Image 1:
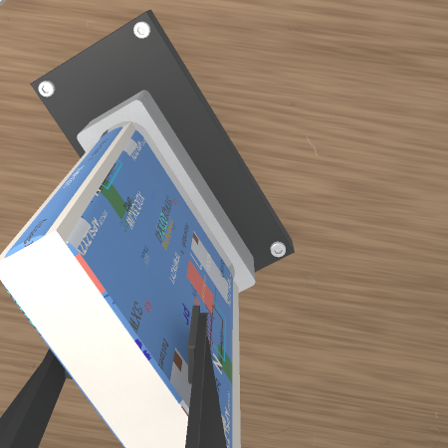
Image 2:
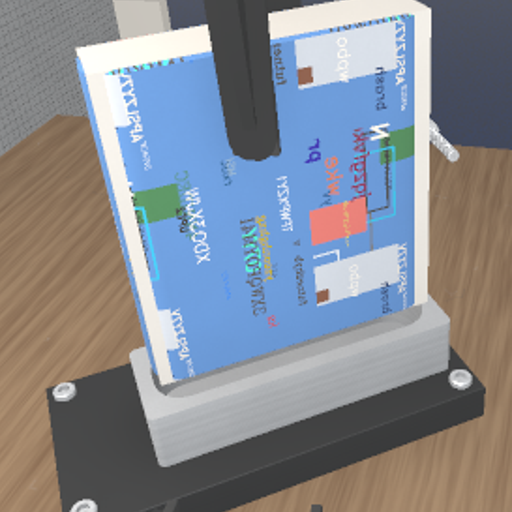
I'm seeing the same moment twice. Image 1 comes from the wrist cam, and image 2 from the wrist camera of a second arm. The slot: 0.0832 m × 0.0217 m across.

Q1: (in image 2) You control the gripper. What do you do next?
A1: It's lined up and straight, so slide it straight in.
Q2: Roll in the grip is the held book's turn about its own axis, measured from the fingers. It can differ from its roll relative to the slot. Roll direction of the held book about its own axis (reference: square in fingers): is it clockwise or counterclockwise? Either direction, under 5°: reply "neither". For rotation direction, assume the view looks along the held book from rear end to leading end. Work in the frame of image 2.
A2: Counterclockwise
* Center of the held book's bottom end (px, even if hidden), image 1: (166, 216)
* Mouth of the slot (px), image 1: (168, 211)
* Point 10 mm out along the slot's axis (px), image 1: (165, 222)
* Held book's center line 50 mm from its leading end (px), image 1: (146, 288)
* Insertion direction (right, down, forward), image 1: [0.06, -0.24, 0.97]
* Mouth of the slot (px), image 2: (291, 336)
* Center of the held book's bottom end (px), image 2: (289, 323)
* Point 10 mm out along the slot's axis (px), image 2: (288, 310)
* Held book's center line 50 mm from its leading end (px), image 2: (272, 174)
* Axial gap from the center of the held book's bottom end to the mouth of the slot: 5.3 mm
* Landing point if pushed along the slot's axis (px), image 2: (290, 336)
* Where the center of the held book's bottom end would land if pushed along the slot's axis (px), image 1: (168, 211)
